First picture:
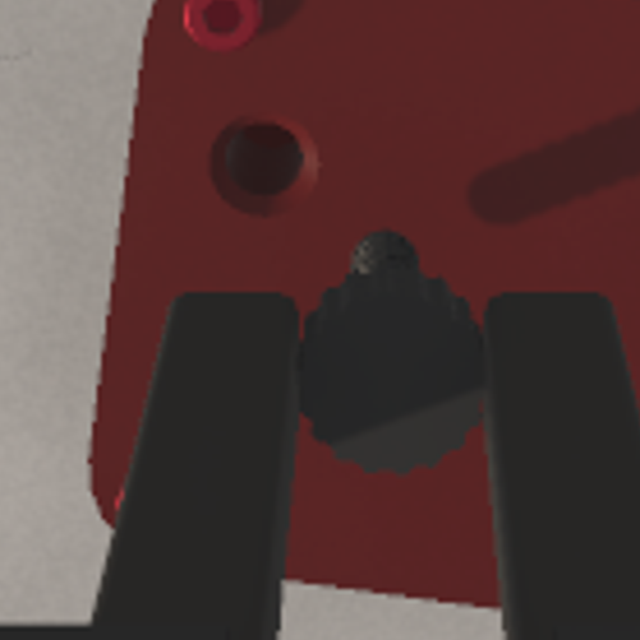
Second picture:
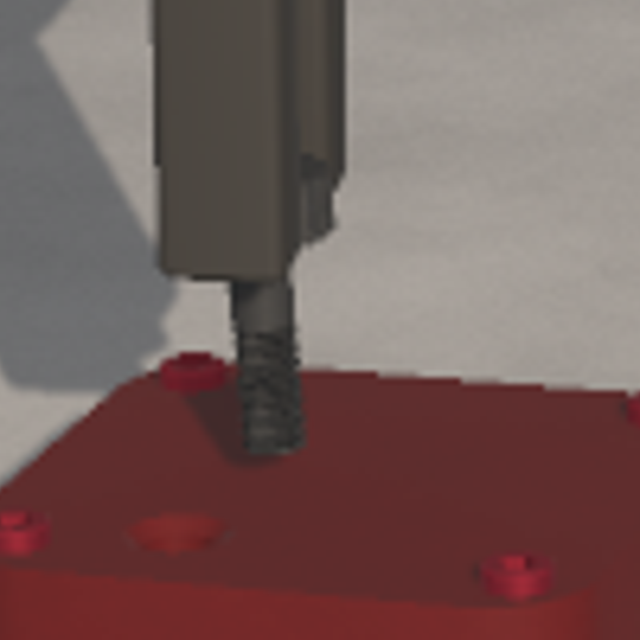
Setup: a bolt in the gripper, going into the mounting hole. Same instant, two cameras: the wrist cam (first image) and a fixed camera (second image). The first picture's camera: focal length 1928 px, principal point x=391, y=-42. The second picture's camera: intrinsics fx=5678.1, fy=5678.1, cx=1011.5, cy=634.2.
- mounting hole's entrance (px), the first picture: x=263, y=164
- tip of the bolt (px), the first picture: x=384, y=261
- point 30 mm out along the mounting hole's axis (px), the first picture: x=235, y=343
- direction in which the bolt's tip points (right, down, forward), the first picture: [-0.03, -0.19, 0.98]
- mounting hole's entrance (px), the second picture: x=177, y=533
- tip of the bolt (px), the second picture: x=275, y=446
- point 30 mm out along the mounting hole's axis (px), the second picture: x=158, y=148
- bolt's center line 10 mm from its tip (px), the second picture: x=263, y=320
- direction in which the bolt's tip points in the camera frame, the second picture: [0.04, 0.94, 0.34]
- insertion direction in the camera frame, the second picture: [0.00, 0.93, 0.36]
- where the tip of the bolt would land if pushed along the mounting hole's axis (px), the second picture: x=277, y=495
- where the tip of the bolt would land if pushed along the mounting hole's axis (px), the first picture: x=384, y=240

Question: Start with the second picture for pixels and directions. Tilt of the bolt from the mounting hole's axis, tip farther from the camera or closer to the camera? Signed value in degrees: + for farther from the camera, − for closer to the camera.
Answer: -2

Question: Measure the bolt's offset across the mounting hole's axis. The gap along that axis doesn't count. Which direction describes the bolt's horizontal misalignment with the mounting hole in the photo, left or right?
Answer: Right

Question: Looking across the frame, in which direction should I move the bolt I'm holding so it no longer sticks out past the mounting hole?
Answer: To the left.

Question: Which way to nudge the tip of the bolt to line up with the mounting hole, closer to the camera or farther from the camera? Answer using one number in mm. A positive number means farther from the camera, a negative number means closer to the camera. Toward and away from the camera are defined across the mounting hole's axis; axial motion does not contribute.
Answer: -7.5

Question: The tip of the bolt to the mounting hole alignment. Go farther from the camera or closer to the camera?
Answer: closer
